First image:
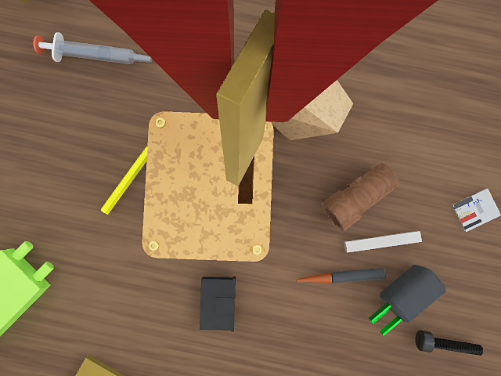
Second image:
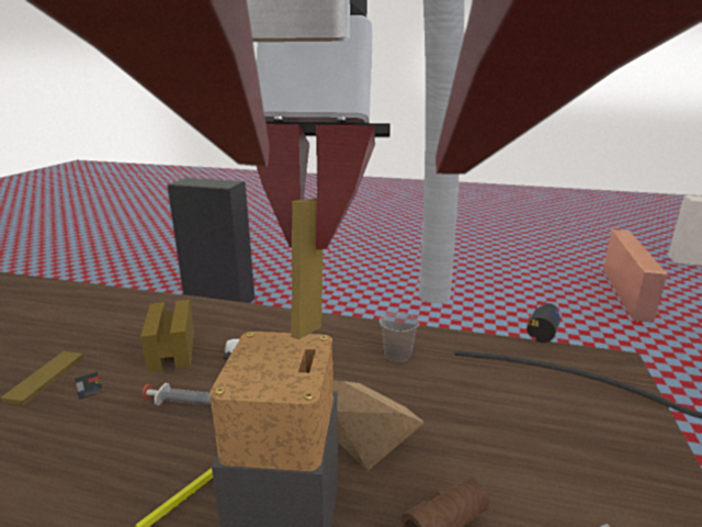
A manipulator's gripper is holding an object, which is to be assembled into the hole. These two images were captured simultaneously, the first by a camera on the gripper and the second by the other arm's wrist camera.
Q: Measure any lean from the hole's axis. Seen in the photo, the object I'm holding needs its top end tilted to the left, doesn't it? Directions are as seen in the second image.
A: Yes
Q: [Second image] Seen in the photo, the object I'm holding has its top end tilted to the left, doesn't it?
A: No
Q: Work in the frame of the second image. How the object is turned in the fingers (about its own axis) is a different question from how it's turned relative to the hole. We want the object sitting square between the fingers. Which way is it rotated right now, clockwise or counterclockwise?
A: Right now it's rotated clockwise, by 25°.
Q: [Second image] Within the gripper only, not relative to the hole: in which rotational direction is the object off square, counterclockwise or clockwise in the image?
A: Clockwise
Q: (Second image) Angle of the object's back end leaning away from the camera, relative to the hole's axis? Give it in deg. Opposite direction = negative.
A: 9
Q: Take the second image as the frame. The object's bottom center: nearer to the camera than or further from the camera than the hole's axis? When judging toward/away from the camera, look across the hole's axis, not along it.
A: Further
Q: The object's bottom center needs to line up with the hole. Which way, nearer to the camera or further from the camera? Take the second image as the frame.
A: Nearer
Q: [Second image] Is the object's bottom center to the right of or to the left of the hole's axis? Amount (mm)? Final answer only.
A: 0.3 mm right
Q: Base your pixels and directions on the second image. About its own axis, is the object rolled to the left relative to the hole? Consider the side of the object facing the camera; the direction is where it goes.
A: Yes
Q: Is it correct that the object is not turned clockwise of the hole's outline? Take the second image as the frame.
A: No
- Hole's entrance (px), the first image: [246, 177]
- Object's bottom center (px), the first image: [244, 160]
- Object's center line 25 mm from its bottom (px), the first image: [246, 139]
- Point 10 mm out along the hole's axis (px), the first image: [246, 175]
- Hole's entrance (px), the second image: [307, 360]
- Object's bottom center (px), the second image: [306, 332]
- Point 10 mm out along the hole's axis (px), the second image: [306, 345]
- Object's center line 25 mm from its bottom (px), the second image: [307, 291]
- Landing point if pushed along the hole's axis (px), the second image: [307, 354]
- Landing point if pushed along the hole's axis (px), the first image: [244, 164]
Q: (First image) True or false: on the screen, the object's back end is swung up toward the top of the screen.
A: True
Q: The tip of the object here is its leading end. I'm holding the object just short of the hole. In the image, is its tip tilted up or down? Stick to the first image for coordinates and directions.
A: Down
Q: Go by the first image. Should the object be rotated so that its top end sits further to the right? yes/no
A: no
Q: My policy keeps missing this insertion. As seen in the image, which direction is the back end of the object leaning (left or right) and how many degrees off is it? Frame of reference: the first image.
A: Right, 2 degrees
